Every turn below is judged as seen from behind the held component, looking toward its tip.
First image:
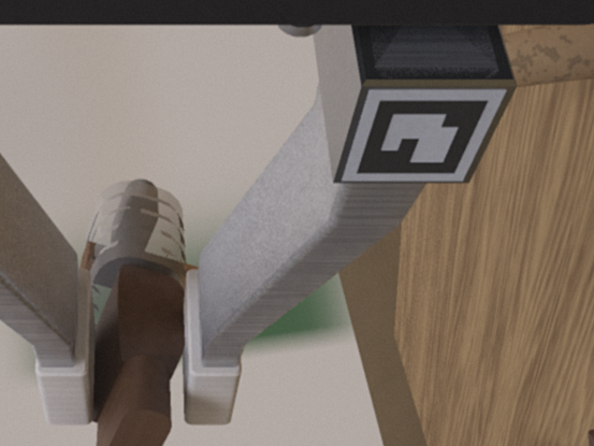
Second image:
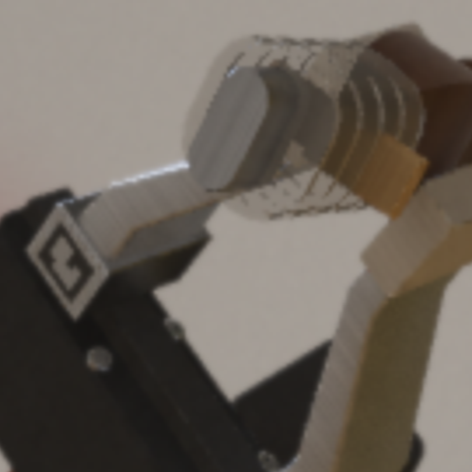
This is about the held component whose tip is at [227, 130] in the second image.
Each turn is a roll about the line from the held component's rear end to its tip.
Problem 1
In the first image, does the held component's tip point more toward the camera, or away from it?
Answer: away
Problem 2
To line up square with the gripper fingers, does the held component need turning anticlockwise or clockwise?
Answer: anticlockwise
